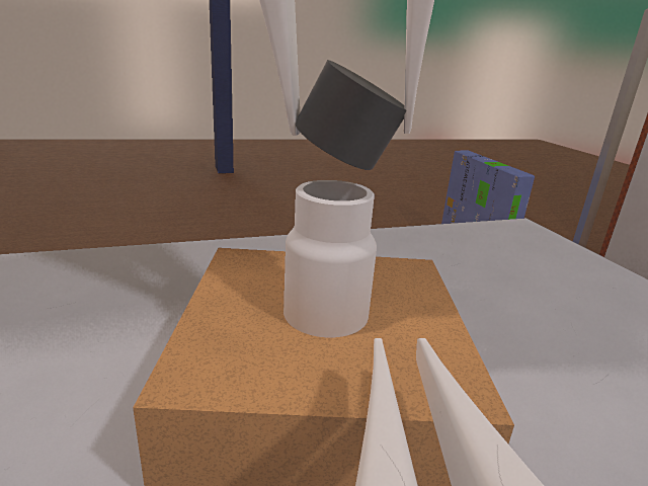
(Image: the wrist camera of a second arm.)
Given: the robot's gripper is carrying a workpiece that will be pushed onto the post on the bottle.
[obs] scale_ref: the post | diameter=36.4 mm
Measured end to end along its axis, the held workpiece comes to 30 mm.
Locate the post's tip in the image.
[335, 190]
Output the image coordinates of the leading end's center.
[334, 145]
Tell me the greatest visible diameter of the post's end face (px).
75 px
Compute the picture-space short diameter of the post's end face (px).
22 px
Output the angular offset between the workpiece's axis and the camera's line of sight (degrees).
78 degrees
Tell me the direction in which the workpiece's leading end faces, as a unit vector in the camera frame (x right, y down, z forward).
[-0.49, 0.78, 0.40]
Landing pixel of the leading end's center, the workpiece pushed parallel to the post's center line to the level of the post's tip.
[331, 186]
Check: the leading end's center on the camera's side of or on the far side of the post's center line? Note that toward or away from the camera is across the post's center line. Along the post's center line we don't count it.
Far side
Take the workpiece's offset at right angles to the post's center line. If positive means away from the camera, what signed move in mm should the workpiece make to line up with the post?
-6.1 mm
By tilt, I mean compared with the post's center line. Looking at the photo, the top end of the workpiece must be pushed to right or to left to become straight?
left
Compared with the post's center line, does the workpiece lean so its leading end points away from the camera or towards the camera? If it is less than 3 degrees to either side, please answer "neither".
neither
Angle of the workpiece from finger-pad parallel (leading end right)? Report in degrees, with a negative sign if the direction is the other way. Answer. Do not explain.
-32
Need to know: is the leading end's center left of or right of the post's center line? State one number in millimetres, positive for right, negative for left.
-1.8
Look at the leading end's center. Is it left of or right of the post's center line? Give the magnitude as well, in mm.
Left, 1.8 mm
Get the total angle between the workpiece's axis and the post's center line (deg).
26 degrees
